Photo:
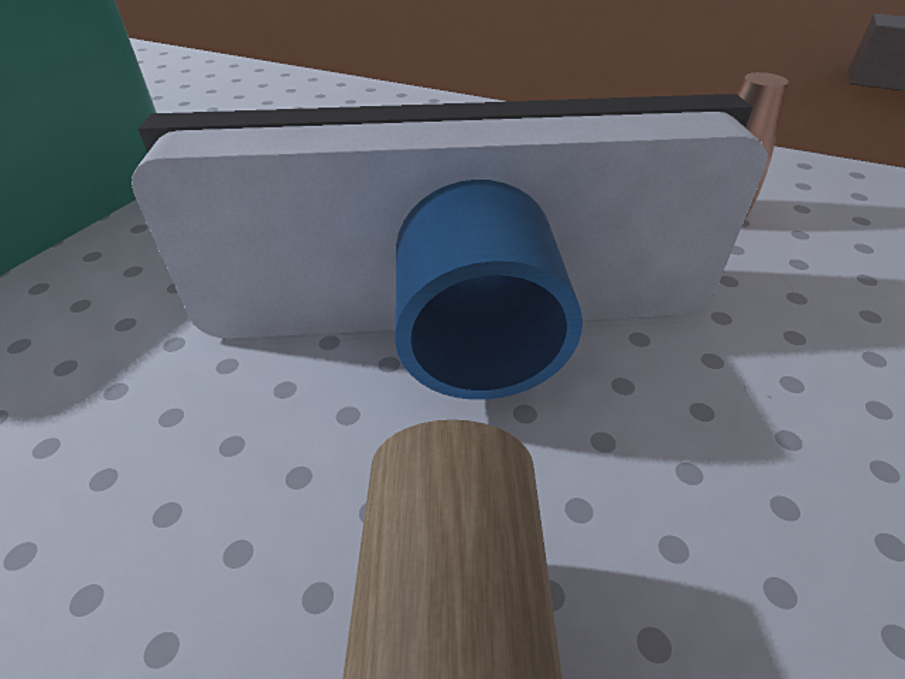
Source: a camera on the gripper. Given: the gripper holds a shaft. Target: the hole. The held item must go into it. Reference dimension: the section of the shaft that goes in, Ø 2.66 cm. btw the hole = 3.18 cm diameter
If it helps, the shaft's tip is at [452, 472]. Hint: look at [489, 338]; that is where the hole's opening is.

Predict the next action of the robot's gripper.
Tilt the shaft's back end 3.7 degrees to the right and 2.6 degrees further from the camera, pivoting on its tip. Move the shaft 9.7 mm to the right. Then guide it straight in.
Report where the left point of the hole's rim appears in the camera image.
[411, 348]
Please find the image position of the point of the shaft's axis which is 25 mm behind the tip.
[452, 634]
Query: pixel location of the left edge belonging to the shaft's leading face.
[373, 478]
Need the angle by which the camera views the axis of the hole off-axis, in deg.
43.8 degrees
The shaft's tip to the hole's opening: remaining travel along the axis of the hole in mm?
30.3 mm
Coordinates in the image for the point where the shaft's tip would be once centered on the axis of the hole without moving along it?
[511, 465]
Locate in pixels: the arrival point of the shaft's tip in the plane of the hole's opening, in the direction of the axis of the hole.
[442, 345]
